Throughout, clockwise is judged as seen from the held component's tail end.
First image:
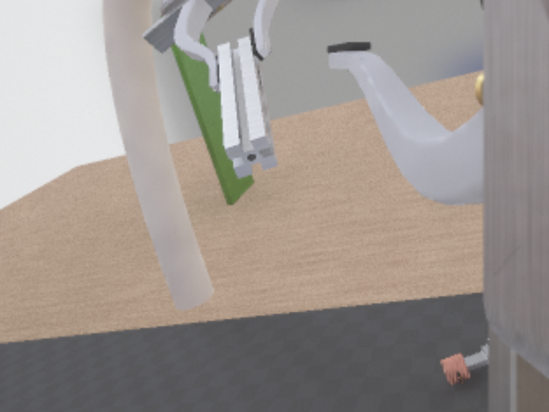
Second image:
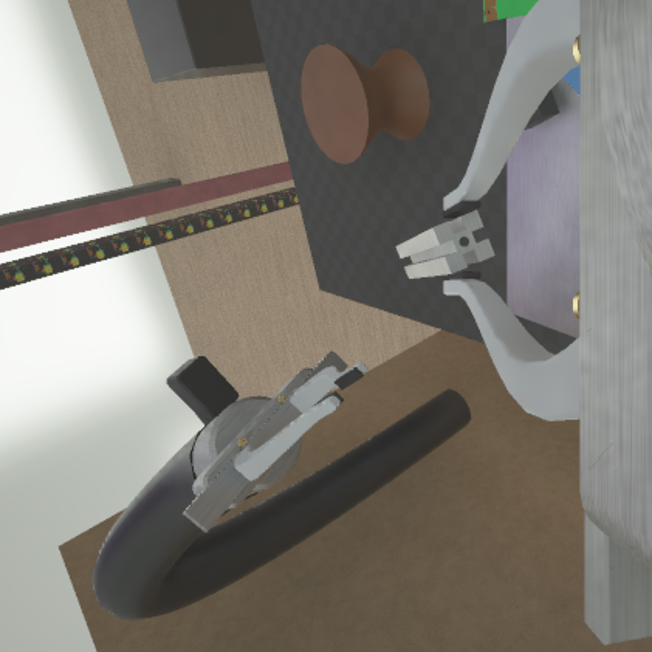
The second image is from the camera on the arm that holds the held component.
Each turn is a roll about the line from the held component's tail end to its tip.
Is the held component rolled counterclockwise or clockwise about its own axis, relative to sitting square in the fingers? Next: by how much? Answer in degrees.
Counterclockwise, 23 degrees
